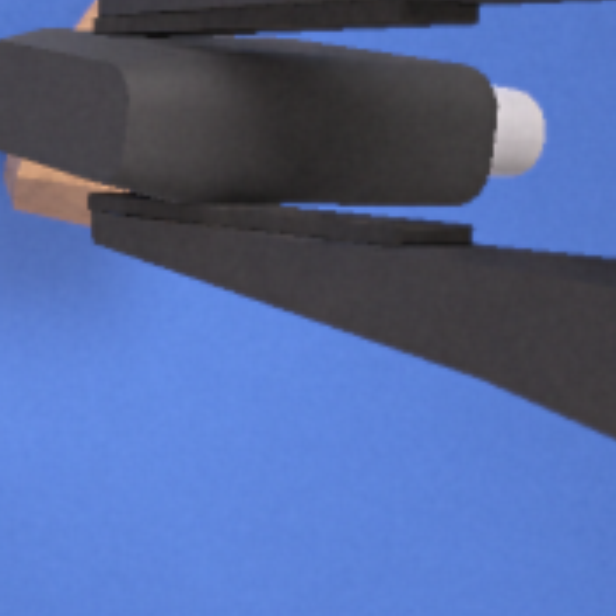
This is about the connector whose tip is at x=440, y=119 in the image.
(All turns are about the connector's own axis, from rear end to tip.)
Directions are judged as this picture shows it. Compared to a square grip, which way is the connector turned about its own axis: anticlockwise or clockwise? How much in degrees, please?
clockwise, 7 deg
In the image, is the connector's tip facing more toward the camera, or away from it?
away
